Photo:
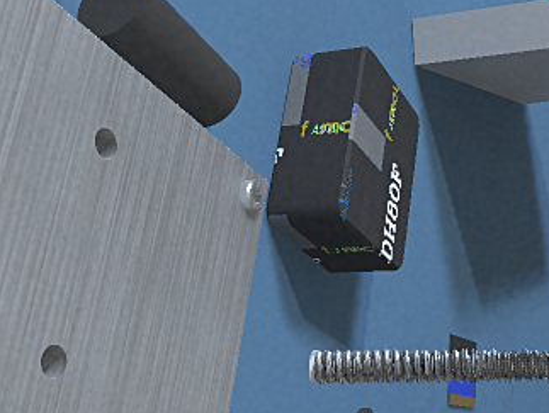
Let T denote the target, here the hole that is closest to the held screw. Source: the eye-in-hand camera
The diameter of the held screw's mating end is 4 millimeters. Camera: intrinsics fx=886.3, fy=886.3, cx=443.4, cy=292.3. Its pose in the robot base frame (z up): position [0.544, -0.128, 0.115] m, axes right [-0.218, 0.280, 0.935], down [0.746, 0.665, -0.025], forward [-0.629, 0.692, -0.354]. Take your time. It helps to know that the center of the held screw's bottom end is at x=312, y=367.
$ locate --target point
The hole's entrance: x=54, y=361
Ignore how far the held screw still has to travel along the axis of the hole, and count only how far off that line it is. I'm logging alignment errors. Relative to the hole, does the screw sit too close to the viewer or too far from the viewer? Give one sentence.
It sits too close to the viewer.
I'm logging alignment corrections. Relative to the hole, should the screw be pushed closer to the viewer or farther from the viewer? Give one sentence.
It should be pushed farther from the viewer.
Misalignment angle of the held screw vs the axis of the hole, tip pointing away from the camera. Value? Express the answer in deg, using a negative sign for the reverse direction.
-16
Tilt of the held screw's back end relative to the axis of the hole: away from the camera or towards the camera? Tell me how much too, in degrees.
Away, 16°
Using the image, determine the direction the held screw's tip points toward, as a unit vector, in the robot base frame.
[0.17, -0.21, -0.96]
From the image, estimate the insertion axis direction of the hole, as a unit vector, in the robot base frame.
[0.00, 0.00, -1.00]
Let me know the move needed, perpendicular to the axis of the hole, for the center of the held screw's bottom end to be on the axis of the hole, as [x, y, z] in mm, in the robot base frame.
[-1.2, 0.7, 0.0]
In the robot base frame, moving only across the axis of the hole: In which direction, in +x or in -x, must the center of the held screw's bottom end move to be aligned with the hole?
-x
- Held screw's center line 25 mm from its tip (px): x=536, y=365
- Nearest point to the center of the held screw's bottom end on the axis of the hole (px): x=318, y=362
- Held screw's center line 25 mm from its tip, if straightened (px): x=528, y=368
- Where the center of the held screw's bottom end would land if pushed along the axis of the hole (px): x=46, y=365
